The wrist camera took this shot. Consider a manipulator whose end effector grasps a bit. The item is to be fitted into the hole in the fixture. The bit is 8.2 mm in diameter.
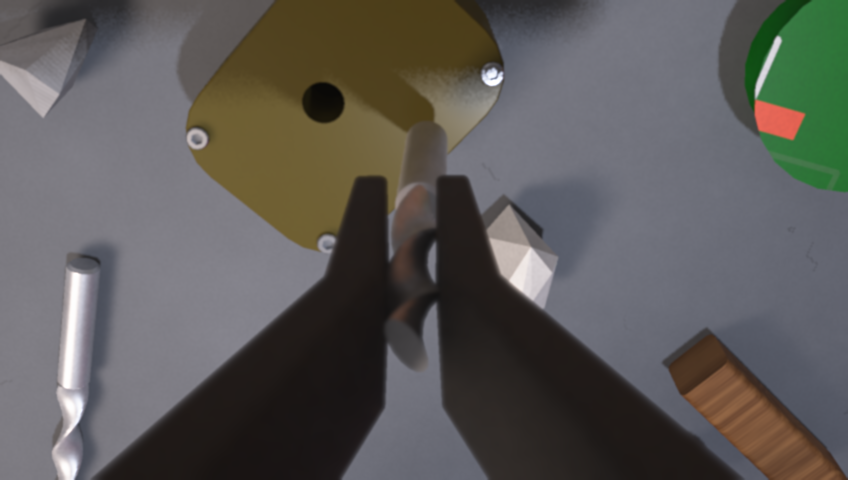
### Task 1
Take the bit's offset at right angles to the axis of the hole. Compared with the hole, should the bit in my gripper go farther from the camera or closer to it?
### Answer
It should go closer to the camera.
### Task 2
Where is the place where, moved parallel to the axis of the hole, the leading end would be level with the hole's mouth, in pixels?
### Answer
(426, 124)
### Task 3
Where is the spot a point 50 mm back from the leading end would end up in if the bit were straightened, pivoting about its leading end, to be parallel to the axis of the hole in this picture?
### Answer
(433, 244)
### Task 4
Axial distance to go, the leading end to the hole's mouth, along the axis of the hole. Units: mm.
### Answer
9.9 mm
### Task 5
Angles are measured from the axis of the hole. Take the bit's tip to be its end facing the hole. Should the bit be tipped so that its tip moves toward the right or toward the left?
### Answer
Its tip should move toward the left.
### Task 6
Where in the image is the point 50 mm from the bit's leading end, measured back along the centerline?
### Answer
(416, 243)
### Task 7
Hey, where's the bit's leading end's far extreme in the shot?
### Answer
(424, 155)
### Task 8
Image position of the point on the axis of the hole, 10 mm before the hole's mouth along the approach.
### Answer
(319, 117)
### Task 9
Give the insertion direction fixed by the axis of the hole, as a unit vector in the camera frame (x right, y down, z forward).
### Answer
[-0.01, -0.41, 0.91]
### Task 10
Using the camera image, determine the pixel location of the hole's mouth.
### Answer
(323, 102)
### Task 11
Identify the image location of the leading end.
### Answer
(426, 139)
